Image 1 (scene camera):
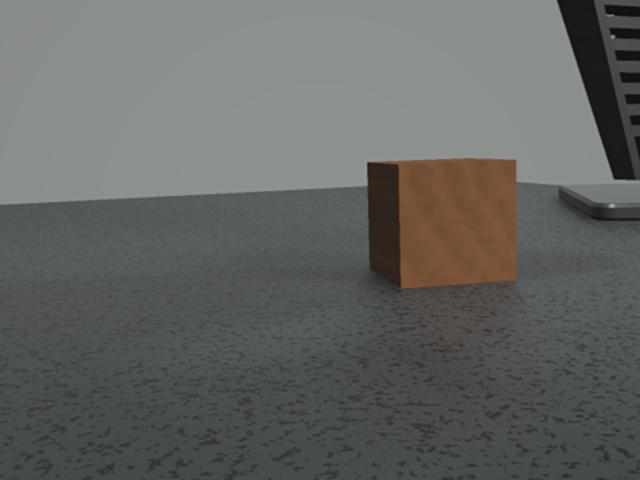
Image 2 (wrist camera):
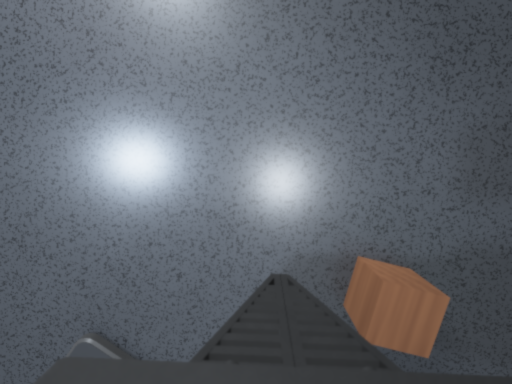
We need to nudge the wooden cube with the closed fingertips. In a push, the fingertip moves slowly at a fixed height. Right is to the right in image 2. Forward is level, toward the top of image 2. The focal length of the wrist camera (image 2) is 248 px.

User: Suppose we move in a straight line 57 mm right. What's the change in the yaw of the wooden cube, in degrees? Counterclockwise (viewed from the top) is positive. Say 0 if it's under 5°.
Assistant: -26
